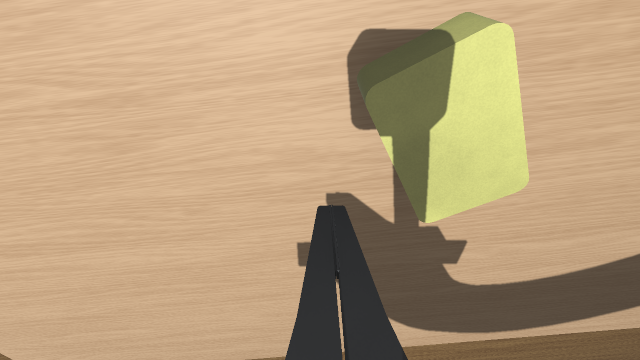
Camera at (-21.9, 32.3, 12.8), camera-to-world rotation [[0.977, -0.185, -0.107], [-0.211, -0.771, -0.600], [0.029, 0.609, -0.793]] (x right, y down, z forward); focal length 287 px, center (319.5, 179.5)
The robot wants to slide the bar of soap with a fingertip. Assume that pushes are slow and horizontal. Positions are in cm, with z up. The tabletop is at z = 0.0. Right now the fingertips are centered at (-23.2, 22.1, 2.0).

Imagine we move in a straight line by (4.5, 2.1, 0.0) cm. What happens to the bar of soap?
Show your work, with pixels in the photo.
The push goes from (330, 208) to (419, 158).
In the photo, it goes mostly right.
The center of mass is at (445, 132). Projected to the push's height, it's at (451, 140).
The push's line passes through the center of mass.
Pushing right, through the center of mass, slides it with almost no turn.
Answer: It slides along with almost no turn.
